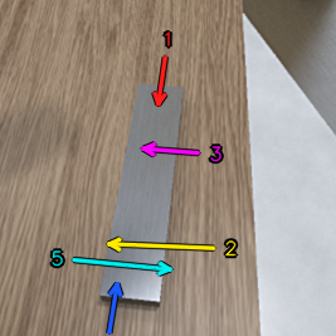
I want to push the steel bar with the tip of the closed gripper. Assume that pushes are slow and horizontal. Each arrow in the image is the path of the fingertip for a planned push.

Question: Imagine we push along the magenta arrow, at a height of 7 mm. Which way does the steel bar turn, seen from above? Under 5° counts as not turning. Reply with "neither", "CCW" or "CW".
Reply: CCW
